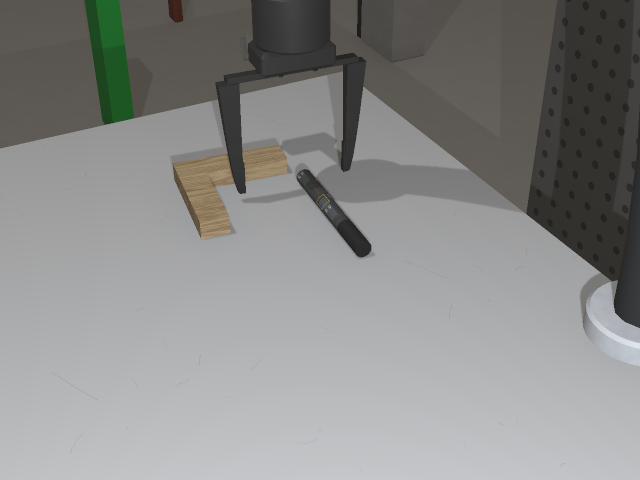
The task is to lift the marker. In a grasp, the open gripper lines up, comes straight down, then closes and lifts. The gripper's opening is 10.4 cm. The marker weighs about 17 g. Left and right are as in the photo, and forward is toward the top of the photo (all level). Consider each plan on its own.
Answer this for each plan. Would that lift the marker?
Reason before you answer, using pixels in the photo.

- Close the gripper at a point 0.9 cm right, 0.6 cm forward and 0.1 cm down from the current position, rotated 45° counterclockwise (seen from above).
Open fingertips: (282, 204) and (323, 155)
Their height above the table: 0.9 cm
Way in: clear.
The fingers overlap it by 0.7 cm from their tips.
They meet a corner or a slope.
That's too steep for friction to hold.
Answer: No.

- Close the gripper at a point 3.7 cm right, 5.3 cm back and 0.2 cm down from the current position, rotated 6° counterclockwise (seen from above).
Open fingertips: (283, 226) and (378, 197)
Their height above the table: 0.8 cm
Way in: clear.
The fingers overlap it by 0.8 cm from their tips.
Width at the pads: 1.6 cm
Once gripped, the pads press on it about 5° from head-on.
Weight: about 17 g
Center of mass: (332, 211), 0.0 cm horizontally from the middle of where it's gripped
The pads can hold that.
Answer: Yes.

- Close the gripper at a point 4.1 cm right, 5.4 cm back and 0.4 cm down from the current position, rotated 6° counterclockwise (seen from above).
Open fingertips: (288, 229) and (382, 200)
Their height above the table: 0.5 cm
Way in: clear.
The fingers overlap it by 1.1 cm from their tips.
Width at the pads: 1.6 cm
Once gripped, the pads press on it head-on.
Weight: about 17 g
Center of mass: (332, 211), 0.4 cm horizontally from the middle of where it's gripped
The pads can hold that.
Answer: Yes.

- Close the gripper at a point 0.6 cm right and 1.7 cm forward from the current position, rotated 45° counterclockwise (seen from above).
Open fingertips: (279, 197) and (320, 149)
Their height above the table: 0.9 cm
Way in: clear.
The fingers overlap it by 0.6 cm from their tips.
They only catch its edge, so the first finger pushes it aside.
Answer: No.

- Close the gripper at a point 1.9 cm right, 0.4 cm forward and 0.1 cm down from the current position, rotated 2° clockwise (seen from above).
Open fingertips: (263, 189) and (361, 170)
Their height above the table: 0.8 cm
Way in: clear.
The fingers overlap it by 0.8 cm from their tips.
Width at the pads: 1.5 cm
Once gripped, the pads press on it about 5° from head-on.
Weight: about 17 g
Center of mass: (332, 211), 6.0 cm horizontally from the middle of where it's gripped
The pads can hold that.
Answer: Yes.
